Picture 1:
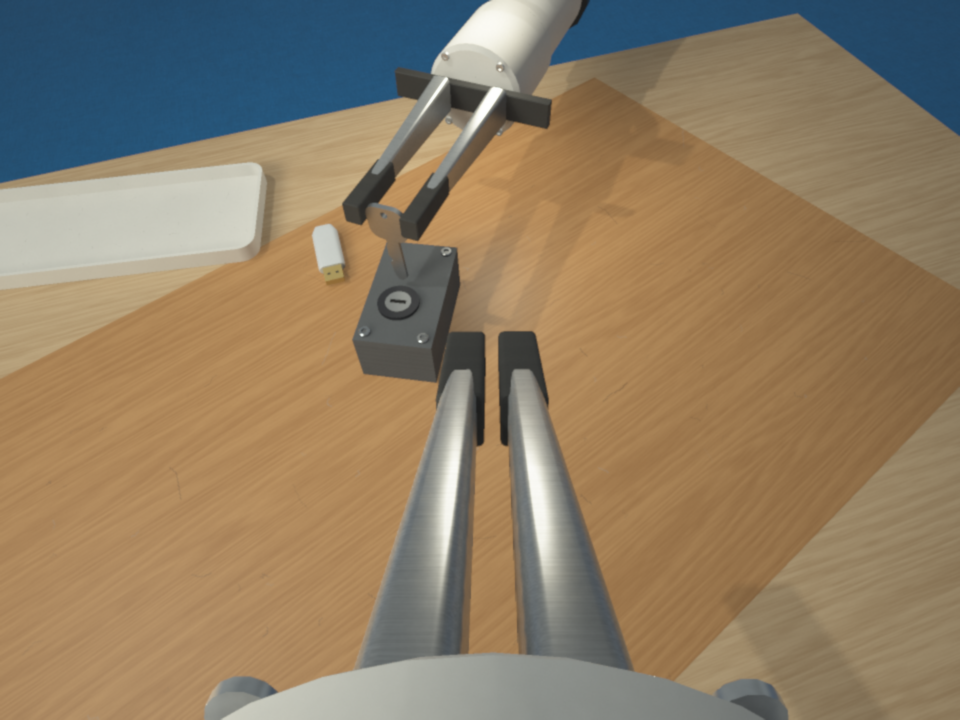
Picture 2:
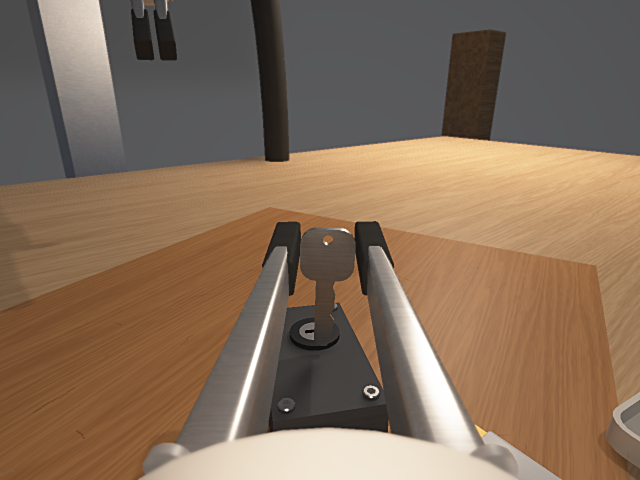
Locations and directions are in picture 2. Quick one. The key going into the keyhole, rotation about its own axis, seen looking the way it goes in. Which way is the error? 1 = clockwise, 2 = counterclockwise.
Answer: 1

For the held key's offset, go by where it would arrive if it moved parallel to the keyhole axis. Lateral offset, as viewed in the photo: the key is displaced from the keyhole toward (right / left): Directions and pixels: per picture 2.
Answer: Right

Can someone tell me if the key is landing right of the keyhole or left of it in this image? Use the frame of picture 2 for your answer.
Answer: It's landing right of it.

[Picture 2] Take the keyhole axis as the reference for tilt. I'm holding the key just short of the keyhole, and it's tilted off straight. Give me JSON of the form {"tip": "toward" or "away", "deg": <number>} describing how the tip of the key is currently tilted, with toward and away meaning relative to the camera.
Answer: {"tip": "toward", "deg": 2}

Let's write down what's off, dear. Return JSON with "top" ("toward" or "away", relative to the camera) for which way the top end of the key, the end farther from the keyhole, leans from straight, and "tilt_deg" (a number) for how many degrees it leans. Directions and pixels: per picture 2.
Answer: {"top": "away", "tilt_deg": 2}

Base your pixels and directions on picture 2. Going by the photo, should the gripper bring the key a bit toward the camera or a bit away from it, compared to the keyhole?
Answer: A bit away from the camera, 14.4 mm.

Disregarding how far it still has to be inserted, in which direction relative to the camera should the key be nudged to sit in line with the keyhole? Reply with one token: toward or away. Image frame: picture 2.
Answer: away

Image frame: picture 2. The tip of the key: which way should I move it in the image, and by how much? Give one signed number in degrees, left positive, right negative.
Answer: -2°
